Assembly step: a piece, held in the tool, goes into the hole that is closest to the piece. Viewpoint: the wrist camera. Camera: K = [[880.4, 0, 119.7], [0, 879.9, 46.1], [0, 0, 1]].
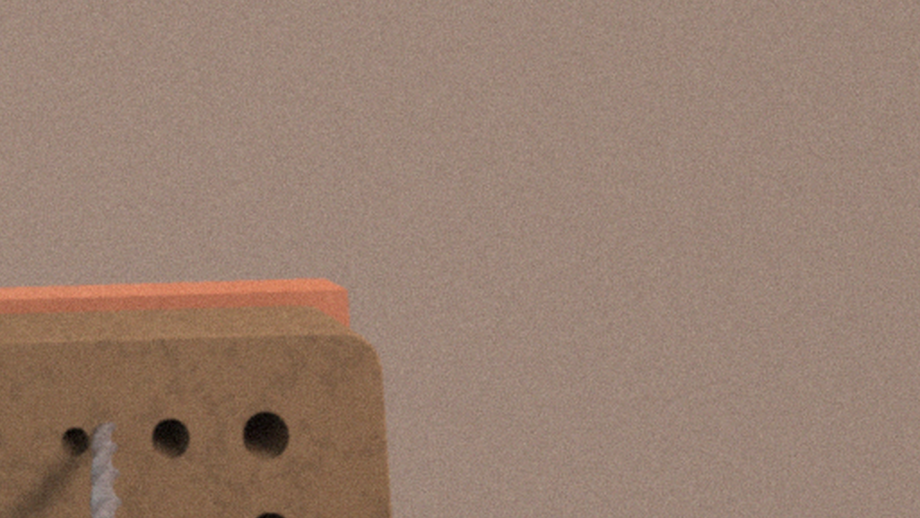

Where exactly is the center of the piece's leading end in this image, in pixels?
[104, 429]
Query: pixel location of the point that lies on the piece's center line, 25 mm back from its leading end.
[105, 495]
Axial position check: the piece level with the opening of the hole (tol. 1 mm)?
yes
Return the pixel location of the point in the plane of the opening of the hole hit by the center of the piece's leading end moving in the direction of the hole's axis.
[104, 428]
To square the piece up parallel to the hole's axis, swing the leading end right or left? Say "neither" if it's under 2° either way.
neither
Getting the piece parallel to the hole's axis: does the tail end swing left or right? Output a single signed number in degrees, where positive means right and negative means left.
-1
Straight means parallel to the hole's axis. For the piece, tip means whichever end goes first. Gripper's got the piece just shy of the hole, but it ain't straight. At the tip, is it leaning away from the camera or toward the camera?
Toward
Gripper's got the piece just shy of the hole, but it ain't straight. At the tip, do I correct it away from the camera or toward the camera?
Away
